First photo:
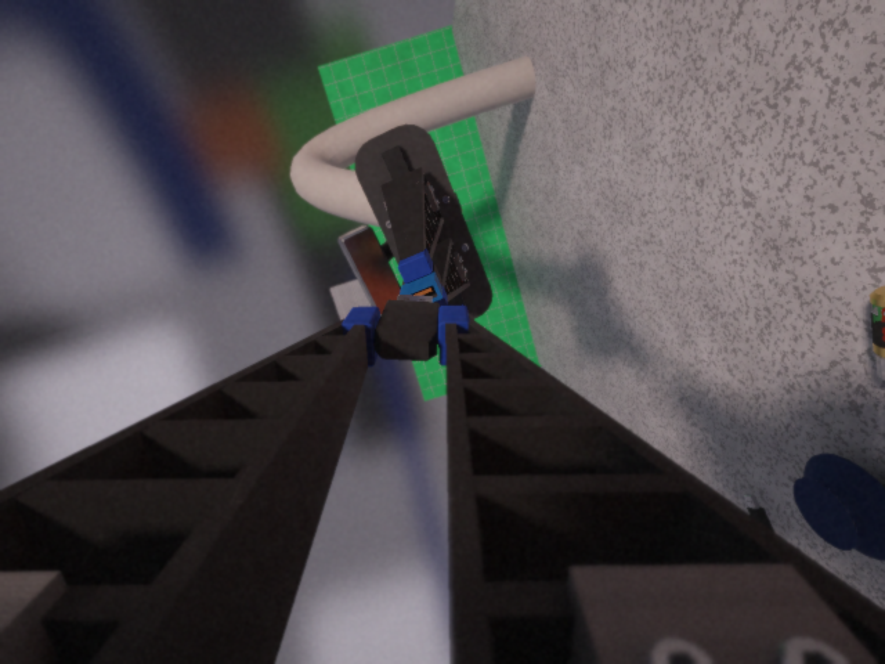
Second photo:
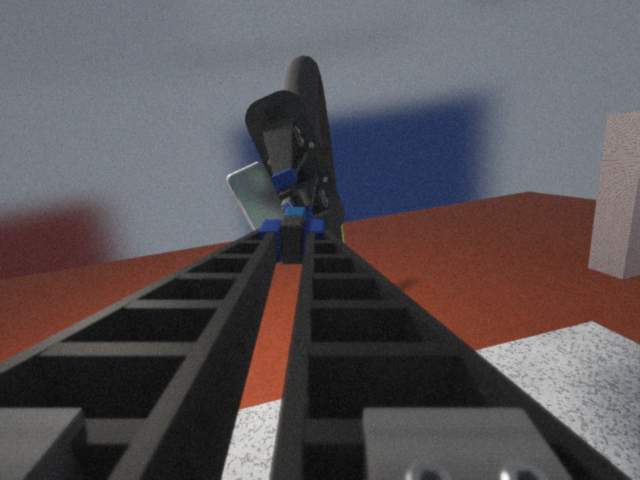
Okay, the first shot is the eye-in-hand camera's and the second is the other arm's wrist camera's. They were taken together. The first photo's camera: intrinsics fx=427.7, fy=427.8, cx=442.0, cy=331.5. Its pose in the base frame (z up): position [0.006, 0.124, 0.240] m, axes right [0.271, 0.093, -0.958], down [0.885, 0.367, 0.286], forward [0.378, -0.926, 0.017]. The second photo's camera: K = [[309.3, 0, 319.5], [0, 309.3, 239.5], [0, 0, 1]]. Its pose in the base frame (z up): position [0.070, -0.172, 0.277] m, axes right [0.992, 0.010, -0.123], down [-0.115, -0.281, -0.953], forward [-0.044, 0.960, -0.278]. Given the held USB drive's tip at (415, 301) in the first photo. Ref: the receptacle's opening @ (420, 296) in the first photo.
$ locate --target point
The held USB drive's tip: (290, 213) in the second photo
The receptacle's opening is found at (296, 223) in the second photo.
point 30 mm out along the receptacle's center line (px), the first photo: (418, 325)
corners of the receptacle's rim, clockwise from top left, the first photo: (403, 297), (432, 285), (437, 296), (409, 308)
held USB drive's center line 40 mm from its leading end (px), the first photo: (406, 343)
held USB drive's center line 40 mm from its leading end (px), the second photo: (293, 195)
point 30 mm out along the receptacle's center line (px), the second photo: (300, 206)
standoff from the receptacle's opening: 16.5 mm
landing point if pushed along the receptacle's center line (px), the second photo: (287, 224)
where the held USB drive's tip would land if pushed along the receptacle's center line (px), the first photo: (417, 287)

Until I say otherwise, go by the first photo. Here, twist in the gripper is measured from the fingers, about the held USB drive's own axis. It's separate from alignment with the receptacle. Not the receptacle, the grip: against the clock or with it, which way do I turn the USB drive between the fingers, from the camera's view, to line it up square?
against

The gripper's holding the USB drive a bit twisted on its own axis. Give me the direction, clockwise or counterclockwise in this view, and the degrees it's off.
Clockwise, 4°

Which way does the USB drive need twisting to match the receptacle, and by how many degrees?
Counterclockwise, 26°

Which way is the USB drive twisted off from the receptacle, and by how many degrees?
Clockwise, 26°

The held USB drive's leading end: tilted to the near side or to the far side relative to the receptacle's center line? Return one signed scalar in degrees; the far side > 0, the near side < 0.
2

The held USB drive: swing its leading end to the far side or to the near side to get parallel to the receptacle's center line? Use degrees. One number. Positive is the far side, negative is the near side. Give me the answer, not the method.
-2

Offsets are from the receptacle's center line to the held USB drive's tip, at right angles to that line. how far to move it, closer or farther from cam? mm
farther, 3.6 mm

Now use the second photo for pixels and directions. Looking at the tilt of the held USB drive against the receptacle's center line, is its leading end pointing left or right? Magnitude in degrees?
right, 2°

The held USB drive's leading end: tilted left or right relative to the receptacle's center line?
right
